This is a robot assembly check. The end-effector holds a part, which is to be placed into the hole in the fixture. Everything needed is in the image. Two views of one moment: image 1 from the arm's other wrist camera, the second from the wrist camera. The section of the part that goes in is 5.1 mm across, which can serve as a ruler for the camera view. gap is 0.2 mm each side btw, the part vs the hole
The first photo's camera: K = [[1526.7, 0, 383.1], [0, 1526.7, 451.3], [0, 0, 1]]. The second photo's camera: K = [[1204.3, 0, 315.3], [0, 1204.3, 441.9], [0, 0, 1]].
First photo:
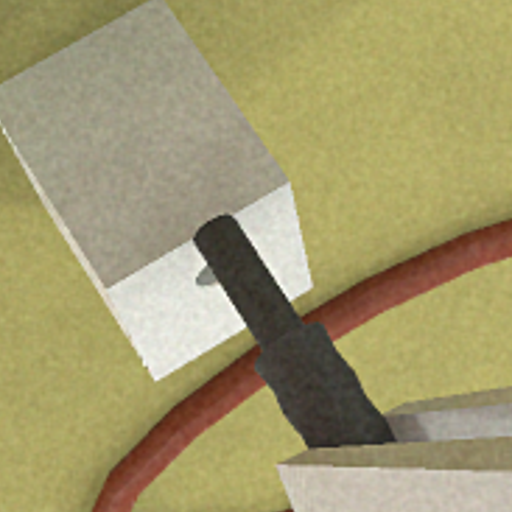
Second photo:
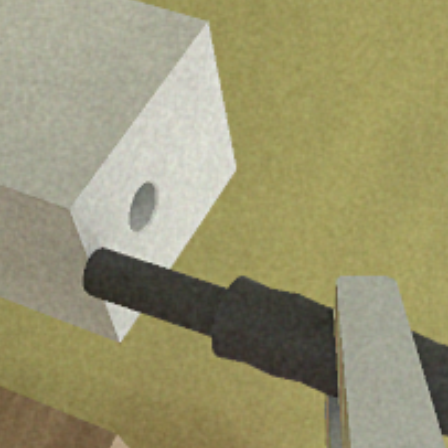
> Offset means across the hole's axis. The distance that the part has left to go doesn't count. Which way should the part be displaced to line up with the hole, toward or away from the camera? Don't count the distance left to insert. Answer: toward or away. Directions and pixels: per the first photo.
away
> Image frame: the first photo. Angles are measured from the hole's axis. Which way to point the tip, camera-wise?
Away from the camera.
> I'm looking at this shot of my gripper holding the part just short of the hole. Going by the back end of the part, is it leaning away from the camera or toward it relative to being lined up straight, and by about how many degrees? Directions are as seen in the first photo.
Away from the camera, 1.9°
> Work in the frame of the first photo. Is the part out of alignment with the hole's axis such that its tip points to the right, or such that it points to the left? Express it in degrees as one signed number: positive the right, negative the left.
0.9
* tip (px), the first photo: [213, 229]
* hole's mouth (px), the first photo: [218, 272]
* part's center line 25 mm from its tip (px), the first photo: [337, 421]
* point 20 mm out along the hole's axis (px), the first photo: [311, 413]
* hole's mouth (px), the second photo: [144, 207]
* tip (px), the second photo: [95, 271]
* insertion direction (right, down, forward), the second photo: [-0.89, -0.35, 0.28]
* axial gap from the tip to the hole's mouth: 0 mm
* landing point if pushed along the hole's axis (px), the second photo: [93, 270]
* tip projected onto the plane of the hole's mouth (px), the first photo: [212, 227]
